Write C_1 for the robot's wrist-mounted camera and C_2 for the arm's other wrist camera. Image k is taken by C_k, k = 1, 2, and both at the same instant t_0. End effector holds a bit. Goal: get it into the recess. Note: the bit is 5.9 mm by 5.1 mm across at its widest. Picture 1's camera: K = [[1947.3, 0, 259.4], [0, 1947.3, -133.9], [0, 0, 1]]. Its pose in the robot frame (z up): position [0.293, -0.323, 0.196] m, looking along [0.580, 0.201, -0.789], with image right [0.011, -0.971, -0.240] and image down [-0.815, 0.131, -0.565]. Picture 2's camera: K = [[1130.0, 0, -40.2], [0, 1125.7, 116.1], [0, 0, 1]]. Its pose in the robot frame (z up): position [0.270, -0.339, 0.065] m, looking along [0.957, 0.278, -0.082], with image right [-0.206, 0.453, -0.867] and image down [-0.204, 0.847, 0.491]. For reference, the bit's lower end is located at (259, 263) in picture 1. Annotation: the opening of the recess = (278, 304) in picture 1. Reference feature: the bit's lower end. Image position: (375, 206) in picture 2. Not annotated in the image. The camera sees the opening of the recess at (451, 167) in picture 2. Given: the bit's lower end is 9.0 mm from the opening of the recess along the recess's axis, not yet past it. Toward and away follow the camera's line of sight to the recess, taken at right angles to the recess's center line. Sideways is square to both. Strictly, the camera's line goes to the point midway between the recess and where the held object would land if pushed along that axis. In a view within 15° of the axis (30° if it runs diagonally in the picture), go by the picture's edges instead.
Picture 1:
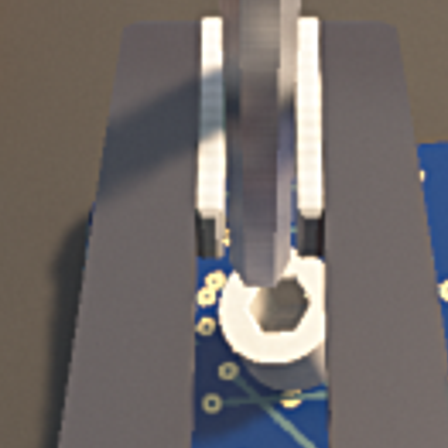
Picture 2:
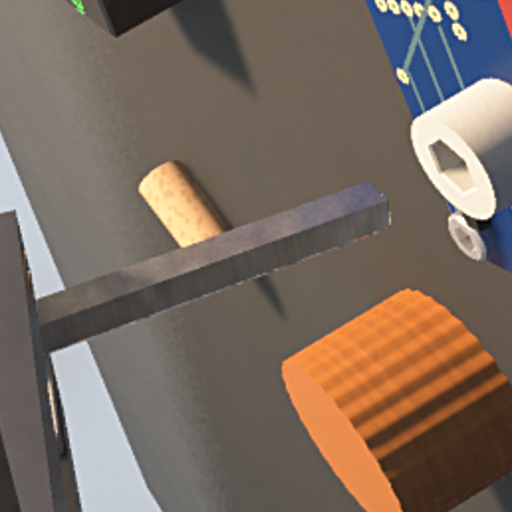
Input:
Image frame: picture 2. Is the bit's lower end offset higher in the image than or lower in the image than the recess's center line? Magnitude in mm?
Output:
higher, 0.6 mm
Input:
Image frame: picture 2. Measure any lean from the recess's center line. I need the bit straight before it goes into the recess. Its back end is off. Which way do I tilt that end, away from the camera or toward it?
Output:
Away from the camera.
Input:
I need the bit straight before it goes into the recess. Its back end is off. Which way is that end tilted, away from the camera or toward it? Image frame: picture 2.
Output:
Toward the camera.
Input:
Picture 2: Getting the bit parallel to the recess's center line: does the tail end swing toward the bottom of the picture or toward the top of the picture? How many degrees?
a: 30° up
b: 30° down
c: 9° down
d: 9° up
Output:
c
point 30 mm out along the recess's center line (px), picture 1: (200, 175)
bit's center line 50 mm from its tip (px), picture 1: (259, 47)
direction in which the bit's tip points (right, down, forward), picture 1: [0.00, 0.51, 0.86]
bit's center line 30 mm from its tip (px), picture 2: (118, 299)
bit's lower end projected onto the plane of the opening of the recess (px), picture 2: (447, 164)
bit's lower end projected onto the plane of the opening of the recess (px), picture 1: (280, 298)
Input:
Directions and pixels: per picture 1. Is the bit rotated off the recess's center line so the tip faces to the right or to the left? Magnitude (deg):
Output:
left, 10°
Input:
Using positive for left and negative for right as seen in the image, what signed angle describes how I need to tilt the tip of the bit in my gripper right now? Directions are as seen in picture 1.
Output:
-10°
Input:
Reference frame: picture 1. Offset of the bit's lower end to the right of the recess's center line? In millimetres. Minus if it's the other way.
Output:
0.5
